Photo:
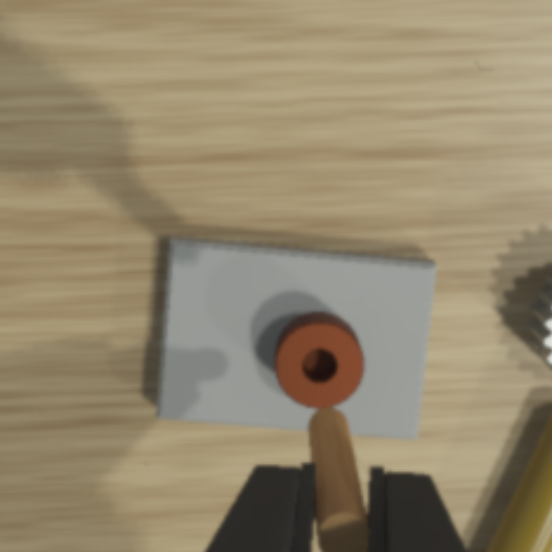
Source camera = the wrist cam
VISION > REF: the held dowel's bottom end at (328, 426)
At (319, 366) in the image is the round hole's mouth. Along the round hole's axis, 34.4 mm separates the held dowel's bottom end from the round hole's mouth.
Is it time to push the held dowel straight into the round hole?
Yes. It's lined up and straight, so push it straight in.

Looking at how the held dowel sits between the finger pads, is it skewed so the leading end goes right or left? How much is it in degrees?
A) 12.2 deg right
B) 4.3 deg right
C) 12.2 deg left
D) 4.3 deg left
D

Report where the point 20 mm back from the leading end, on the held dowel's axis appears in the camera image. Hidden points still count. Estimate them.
(335, 476)

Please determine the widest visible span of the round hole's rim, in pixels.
36

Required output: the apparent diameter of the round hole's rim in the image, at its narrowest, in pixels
35

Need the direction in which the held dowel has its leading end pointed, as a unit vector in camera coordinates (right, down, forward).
[-0.03, -0.13, 0.99]

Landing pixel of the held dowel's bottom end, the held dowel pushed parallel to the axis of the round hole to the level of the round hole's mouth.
(319, 366)

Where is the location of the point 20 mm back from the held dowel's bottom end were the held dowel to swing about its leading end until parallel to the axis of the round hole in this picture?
(335, 475)

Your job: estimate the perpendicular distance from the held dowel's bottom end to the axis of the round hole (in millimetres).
0.1
